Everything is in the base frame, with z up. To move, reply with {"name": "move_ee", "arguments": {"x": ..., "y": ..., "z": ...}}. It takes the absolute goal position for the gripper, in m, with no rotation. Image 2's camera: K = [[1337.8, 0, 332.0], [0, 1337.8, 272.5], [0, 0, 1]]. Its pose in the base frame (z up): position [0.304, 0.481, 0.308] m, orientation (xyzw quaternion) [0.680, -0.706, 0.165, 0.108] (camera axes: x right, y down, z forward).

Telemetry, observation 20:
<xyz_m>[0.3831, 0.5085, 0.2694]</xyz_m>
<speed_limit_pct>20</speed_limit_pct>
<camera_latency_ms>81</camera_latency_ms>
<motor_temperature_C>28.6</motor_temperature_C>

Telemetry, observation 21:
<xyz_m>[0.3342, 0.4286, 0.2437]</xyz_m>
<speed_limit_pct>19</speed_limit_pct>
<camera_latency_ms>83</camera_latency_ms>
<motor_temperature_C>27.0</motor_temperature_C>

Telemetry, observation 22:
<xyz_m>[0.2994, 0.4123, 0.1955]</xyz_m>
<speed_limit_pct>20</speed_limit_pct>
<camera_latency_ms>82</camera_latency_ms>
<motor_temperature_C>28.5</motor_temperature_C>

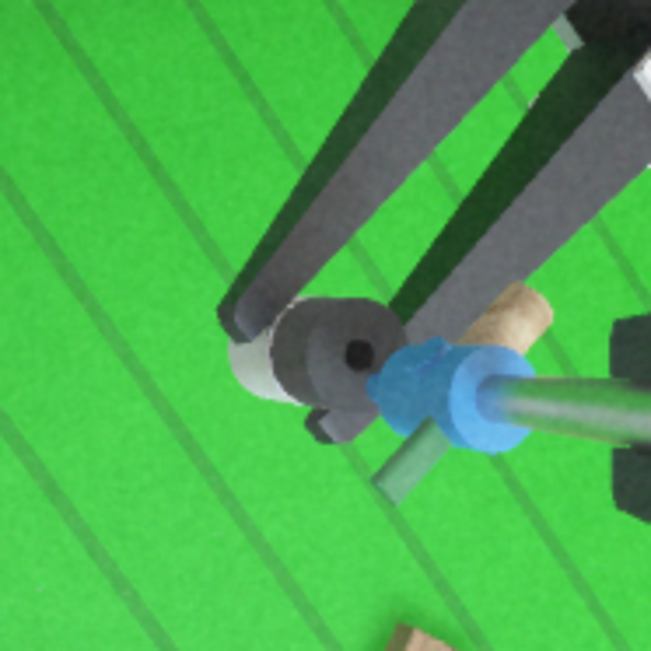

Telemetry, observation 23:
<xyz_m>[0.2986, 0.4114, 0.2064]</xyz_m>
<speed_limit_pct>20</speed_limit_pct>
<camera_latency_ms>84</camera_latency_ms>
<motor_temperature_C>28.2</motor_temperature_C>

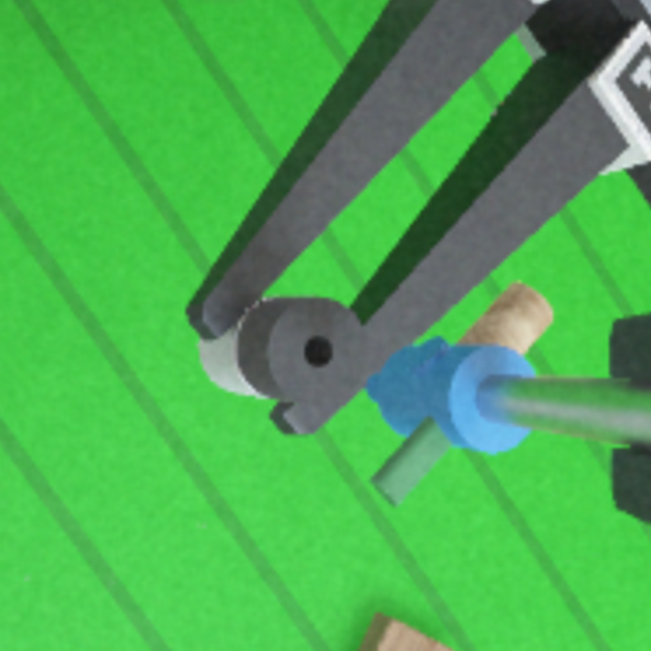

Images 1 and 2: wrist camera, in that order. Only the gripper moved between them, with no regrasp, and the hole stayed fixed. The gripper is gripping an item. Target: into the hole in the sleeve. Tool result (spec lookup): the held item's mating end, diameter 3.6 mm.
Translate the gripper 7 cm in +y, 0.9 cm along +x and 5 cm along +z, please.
{"name": "move_ee", "arguments": {"x": 0.3076, "y": 0.4814, "z": 0.2564}}

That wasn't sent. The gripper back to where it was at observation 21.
{"name": "move_ee", "arguments": {"x": 0.3342, "y": 0.4286, "z": 0.2437}}
